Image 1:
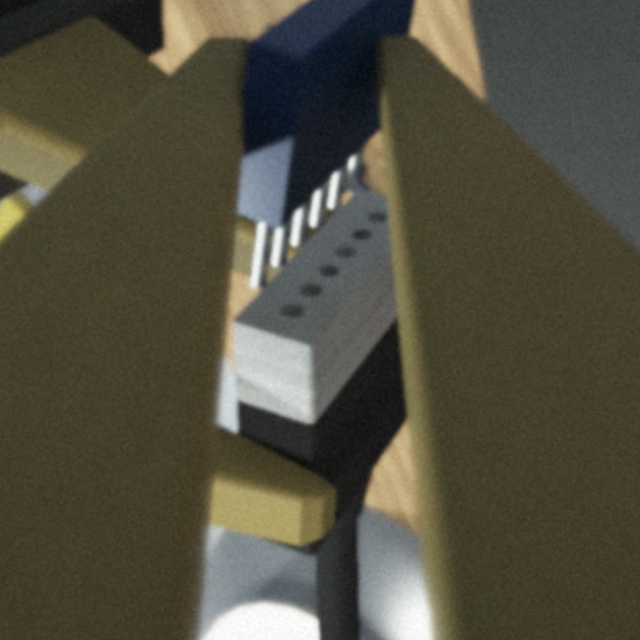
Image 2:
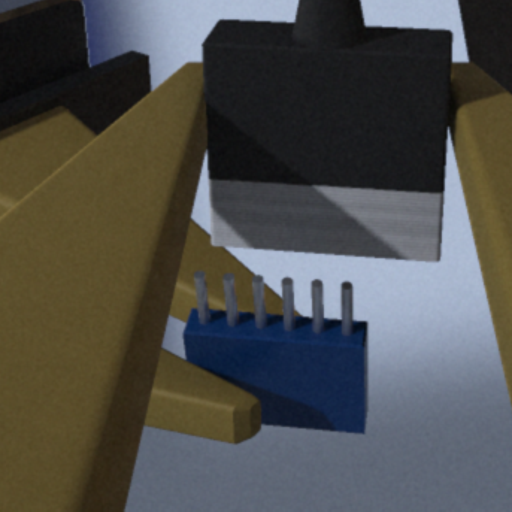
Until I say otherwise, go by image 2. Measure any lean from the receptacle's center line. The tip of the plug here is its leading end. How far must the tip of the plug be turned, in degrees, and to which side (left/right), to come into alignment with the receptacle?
2 degrees, right
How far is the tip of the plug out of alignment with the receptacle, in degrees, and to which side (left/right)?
2 degrees, left
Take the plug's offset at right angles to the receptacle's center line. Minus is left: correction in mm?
6.5 mm
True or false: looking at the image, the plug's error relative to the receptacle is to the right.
False
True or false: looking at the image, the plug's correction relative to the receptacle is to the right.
True
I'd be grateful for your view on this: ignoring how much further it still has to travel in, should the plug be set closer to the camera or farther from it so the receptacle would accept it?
closer
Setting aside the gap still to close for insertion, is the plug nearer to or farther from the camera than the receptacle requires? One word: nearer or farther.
farther
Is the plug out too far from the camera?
Yes
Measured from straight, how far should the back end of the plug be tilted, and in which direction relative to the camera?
8°, toward the camera
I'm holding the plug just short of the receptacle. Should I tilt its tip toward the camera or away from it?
Away from the camera.
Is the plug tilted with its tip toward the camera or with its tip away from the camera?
It's tilted 8° with its tip toward the camera.
